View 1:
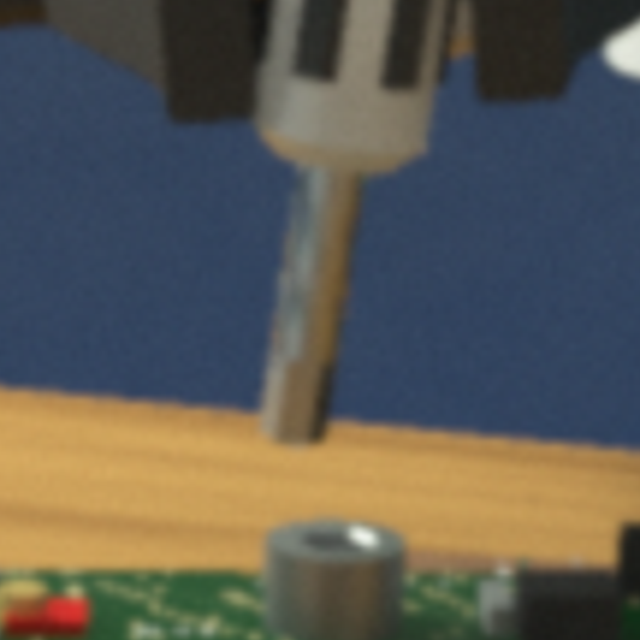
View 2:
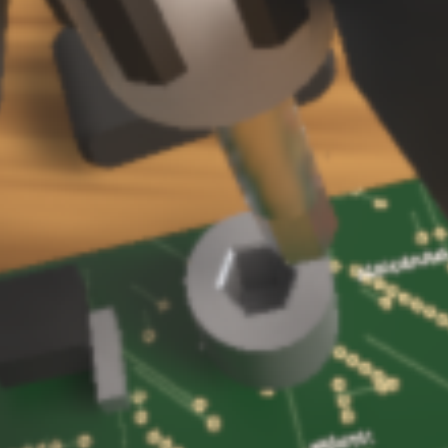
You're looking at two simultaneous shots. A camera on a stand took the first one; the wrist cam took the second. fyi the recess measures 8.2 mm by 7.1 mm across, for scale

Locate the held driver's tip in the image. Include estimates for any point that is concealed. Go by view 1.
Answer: (291, 440)
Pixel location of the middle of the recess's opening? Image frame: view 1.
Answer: (336, 539)
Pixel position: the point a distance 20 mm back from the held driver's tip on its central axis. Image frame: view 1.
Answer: (318, 266)
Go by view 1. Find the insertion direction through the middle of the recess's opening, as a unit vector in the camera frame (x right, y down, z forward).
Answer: [-0.05, 0.96, 0.27]
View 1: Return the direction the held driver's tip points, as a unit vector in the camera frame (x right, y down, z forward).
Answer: [-0.16, 0.96, 0.25]
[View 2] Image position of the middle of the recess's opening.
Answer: (258, 277)
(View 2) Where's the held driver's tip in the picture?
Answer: (301, 233)
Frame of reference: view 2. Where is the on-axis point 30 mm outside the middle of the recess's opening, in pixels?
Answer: (221, 117)
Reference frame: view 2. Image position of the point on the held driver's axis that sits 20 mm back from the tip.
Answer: (257, 125)
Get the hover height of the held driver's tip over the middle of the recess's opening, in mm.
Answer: 11
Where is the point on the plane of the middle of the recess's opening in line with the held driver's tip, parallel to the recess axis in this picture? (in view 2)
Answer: (310, 284)
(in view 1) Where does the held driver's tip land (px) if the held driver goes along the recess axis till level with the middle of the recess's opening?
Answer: (288, 533)
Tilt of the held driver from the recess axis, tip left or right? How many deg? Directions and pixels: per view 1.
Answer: 6 deg left
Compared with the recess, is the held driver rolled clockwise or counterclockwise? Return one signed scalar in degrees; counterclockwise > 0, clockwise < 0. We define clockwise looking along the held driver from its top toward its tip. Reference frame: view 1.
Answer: -6
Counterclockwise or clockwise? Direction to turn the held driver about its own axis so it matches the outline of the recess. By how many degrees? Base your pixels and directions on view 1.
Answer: 6 deg counterclockwise
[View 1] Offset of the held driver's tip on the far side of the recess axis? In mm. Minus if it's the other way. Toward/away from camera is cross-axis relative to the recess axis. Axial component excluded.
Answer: 2
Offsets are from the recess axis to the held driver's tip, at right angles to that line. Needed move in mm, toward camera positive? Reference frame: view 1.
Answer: 2 mm
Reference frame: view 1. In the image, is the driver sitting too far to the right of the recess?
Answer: No
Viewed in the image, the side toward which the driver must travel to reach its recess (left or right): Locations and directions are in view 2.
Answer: Left
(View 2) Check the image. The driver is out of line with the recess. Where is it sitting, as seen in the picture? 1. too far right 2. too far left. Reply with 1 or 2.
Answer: 1
